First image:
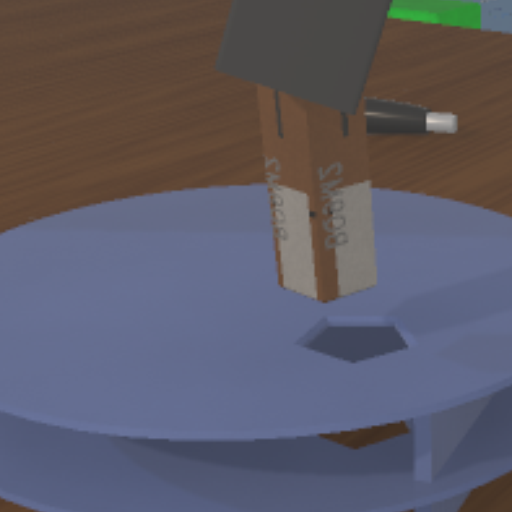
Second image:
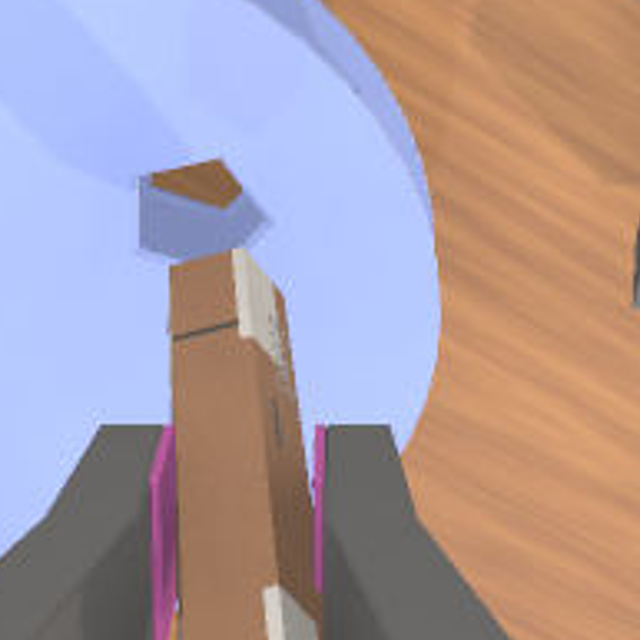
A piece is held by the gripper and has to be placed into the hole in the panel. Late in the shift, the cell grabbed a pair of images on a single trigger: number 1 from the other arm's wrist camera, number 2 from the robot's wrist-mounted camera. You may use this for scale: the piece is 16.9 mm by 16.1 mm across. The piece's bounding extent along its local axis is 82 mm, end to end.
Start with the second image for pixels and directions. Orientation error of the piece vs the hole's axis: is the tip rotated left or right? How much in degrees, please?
Left, 6.9 degrees
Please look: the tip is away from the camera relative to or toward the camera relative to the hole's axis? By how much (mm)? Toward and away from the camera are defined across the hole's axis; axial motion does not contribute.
Away, 4 mm
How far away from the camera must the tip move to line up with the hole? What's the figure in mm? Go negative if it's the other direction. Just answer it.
-4
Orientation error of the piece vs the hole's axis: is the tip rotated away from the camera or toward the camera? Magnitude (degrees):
Toward, 1.5 degrees
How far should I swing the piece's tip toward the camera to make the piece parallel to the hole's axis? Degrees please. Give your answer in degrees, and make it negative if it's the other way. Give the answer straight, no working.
-1.5
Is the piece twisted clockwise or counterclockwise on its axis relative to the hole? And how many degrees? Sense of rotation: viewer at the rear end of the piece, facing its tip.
Clockwise, 1.5 degrees
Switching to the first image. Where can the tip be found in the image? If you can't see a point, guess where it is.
x=330, y=280
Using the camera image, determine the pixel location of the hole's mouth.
x=358, y=336
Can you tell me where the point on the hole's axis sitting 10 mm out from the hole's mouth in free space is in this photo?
x=356, y=284
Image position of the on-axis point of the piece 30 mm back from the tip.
x=315, y=116
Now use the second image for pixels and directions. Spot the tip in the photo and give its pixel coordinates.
x=220, y=292
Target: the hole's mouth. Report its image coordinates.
x=195, y=218
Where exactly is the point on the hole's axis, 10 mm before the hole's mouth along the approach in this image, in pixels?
x=189, y=257
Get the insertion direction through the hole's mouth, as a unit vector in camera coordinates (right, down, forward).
[0.00, -0.51, 0.86]
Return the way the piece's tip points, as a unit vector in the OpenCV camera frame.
[-0.11, -0.54, 0.83]
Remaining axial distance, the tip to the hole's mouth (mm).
12 mm
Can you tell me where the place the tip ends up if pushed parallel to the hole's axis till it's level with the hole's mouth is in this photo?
x=226, y=243
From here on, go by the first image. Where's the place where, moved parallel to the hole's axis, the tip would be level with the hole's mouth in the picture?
x=332, y=346
